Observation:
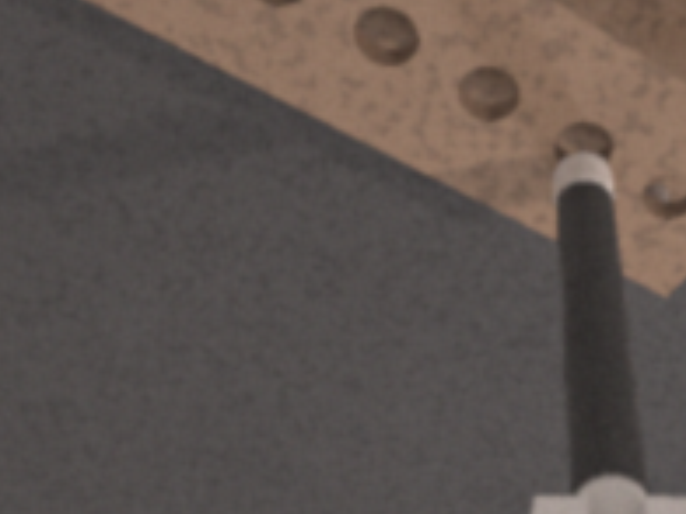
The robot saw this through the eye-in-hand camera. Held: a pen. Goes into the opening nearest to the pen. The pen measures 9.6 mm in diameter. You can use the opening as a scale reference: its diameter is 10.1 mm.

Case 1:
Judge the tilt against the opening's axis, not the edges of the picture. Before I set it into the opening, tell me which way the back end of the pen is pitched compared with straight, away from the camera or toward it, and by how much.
Toward the camera by 9.0°
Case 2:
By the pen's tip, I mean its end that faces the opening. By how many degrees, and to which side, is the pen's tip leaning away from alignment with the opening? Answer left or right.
2.0 degrees, left
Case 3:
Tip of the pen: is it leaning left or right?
Left.
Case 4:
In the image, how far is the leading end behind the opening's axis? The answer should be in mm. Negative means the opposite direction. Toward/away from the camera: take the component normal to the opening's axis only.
+4.5
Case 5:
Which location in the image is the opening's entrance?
(583,147)
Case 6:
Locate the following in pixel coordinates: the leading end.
(582,176)
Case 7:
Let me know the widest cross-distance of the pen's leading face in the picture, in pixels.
45 px
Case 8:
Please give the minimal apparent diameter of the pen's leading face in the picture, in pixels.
41 px
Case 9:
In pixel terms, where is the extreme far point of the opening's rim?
(583,172)
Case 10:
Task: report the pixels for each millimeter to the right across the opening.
6.0
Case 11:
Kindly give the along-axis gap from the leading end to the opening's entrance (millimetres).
1.7 mm
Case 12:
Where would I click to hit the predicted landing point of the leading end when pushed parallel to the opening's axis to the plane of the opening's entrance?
(582,169)
